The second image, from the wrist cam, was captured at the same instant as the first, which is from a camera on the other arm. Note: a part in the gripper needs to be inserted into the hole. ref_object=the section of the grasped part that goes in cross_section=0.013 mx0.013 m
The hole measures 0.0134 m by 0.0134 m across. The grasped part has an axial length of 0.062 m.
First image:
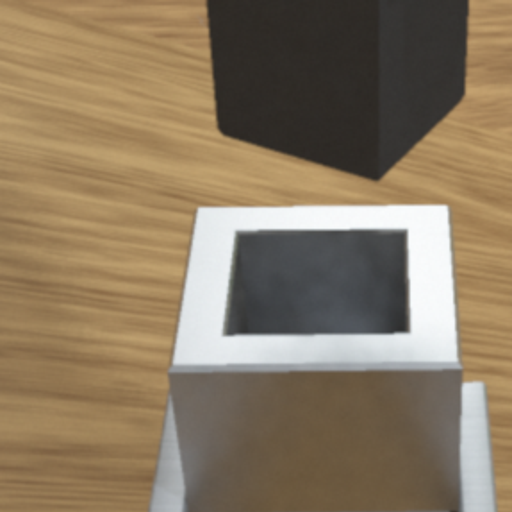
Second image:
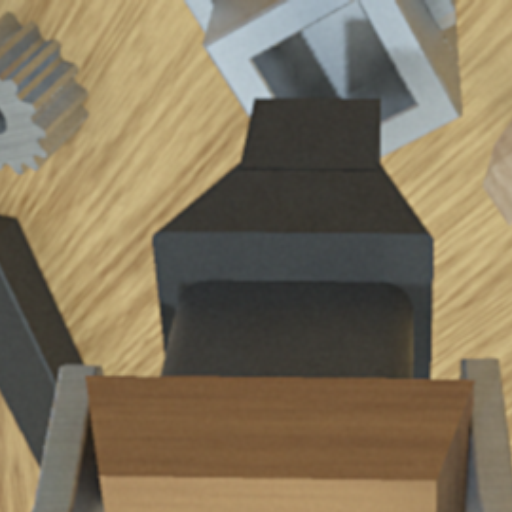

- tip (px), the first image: [343, 119]
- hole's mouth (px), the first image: [319, 279]
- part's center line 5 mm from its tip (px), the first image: [342, 54]
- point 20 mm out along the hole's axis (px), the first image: [306, 34]
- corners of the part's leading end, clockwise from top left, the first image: [224, 136], [313, 64], [458, 104], [377, 182]
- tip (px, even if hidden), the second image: [319, 154]
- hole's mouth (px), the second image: [334, 82]
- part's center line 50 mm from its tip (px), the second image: [283, 431]
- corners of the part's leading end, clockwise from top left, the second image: [257, 98], [377, 98], [378, 207], [263, 206]
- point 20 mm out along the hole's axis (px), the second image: [326, 161]
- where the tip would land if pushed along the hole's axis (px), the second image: [324, 105]
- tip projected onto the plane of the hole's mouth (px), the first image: [349, 266]
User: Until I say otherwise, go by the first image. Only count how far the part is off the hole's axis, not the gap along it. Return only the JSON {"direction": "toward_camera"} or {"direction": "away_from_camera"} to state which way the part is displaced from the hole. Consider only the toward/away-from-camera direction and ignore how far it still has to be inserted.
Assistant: {"direction": "away_from_camera"}
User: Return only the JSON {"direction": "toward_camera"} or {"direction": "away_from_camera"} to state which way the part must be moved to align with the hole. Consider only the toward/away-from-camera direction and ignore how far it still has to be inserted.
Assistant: {"direction": "toward_camera"}
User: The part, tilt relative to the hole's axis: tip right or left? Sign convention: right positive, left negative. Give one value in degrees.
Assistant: -1
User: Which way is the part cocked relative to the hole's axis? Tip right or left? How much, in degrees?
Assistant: left, 1°
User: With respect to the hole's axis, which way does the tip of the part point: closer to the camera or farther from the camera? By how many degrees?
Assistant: 0°
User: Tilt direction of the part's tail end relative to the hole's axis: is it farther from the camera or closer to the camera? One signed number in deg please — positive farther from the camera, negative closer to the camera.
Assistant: 0
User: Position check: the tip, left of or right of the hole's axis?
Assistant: right
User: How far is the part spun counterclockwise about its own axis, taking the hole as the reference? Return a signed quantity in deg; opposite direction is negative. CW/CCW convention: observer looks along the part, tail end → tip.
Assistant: -29
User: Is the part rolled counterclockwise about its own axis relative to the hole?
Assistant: no
